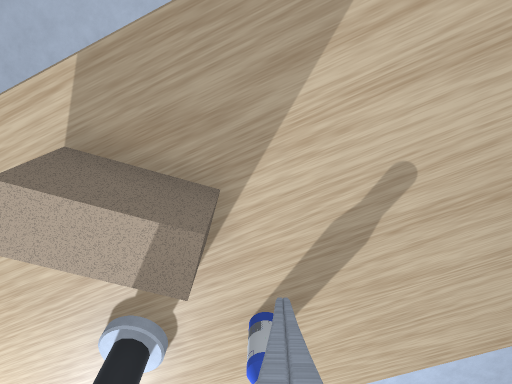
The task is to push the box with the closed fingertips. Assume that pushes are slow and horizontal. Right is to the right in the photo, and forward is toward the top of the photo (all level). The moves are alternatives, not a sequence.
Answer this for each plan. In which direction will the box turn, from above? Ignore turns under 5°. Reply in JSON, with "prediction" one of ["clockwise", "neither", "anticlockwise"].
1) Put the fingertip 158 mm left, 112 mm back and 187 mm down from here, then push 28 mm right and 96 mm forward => {"prediction": "anticlockwise"}
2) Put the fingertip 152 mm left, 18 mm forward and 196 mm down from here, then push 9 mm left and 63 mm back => {"prediction": "anticlockwise"}
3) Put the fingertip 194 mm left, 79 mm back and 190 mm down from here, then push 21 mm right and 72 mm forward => {"prediction": "clockwise"}
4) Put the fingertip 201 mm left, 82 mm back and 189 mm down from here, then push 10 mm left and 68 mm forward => {"prediction": "clockwise"}
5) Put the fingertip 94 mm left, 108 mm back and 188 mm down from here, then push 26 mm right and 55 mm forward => {"prediction": "anticlockwise"}
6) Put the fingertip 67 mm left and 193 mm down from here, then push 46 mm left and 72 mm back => {"prediction": "clockwise"}
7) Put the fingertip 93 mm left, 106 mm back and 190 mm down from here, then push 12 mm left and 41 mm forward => {"prediction": "anticlockwise"}
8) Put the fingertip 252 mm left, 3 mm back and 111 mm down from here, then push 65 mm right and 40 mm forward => {"prediction": "clockwise"}
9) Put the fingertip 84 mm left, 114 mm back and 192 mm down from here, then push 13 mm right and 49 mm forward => {"prediction": "anticlockwise"}
